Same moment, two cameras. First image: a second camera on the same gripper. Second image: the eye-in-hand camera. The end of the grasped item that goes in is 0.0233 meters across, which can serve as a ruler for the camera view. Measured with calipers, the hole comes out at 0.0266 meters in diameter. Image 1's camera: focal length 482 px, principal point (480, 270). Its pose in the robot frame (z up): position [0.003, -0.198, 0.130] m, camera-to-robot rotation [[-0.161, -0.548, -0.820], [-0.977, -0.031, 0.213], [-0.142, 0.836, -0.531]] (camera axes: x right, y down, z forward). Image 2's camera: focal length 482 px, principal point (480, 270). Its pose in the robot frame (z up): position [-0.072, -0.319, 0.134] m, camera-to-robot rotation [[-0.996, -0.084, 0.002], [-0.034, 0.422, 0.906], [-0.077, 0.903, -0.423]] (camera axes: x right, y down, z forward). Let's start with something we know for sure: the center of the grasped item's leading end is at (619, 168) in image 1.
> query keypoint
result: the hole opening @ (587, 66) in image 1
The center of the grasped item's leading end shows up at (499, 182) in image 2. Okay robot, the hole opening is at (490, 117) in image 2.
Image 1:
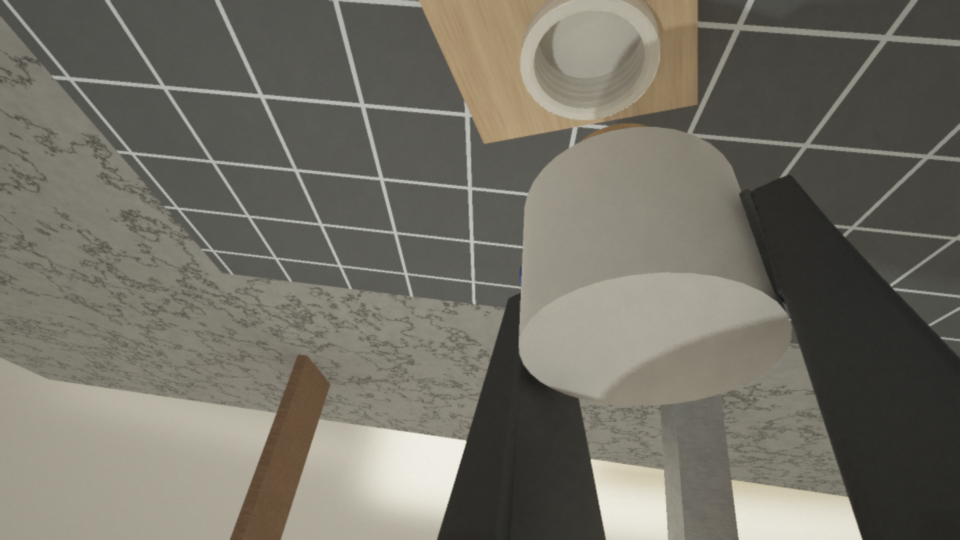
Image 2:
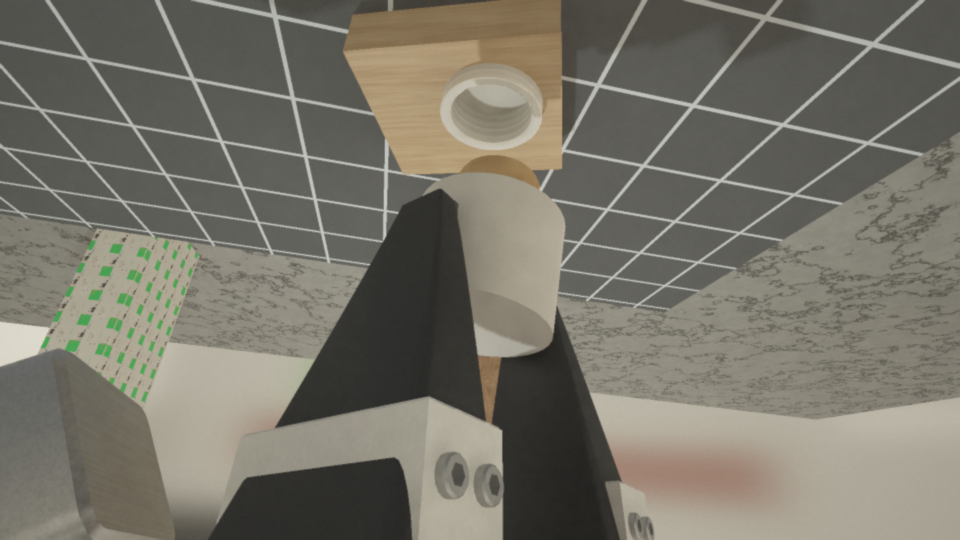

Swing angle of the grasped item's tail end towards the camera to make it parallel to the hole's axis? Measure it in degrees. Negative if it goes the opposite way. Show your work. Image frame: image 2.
Leading end at (499, 182)
30 mm back along its center line: (481, 272)
If it were straight, that would be at (492, 278)
The difference has a component of 3.6 px nearer to the camera
At about 1.61 px/mm, that's 3.6 / 1.61 = 2.2 mm
Its tail end leans asin(2.2 / 30) = 4° that way, so its leading end points further from the camera
Answer: -4
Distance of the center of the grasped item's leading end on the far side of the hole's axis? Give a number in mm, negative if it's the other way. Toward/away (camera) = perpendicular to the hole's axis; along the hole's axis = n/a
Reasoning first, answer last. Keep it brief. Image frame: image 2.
Image 2: leading end at (499, 182), hole at (490, 117)
Image 1: leading end at (619, 168), hole at (587, 66)
Let g be the gap along the axis, d the offset away from image 2's camera, and s the offset to the right in image 2
s ≈ 4.2 mm
In image 2 it looks 17.3 mm out along the axis: 0.74 g + 0.68 d - 0.01 s = 17.3
In image 1 it looks 7.4 mm across the axis (right is positive): -1.0 d + 0.02 s = 7.4
Solving: g = 30.2 mm, d = -7.3 mm
Answer: -7.3
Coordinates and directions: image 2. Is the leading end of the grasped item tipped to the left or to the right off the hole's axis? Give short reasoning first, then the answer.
Leading end at (499, 182)
30 mm back along its center line: (481, 272)
If it were straight, that would be at (492, 278)
The difference has a component of 12.1 px to the left
At about 3.89 px/mm, that's 12.1 / 3.89 = 3.1 mm
Its tail end leans asin(3.1 / 30) = 6° that way, so its leading end points to the right
Answer: Right
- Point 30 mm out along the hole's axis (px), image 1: (584, 153)
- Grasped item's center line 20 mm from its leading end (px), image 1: (629, 236)
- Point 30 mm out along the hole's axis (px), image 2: (484, 194)
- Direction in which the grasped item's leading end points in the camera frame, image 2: [0.18, -0.86, 0.49]
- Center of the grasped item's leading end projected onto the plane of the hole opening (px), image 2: (505, 102)
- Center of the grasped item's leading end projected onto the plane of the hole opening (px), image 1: (617, 79)
